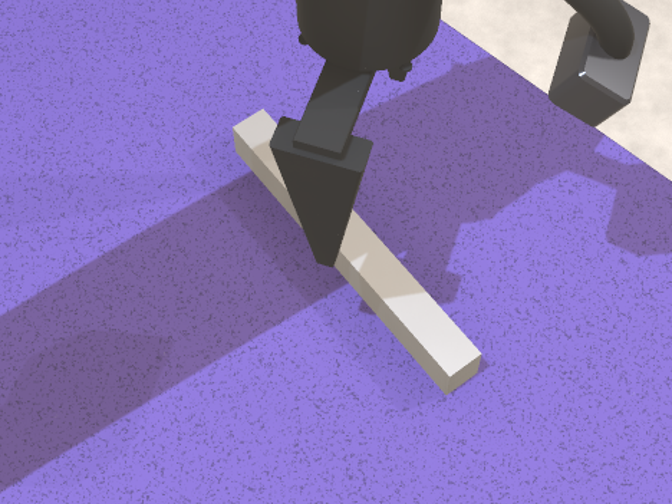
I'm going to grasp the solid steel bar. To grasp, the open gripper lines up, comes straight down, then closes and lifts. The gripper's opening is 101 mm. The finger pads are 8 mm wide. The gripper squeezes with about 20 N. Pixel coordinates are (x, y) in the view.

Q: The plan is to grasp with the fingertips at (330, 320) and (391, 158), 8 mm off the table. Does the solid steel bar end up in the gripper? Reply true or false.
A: false
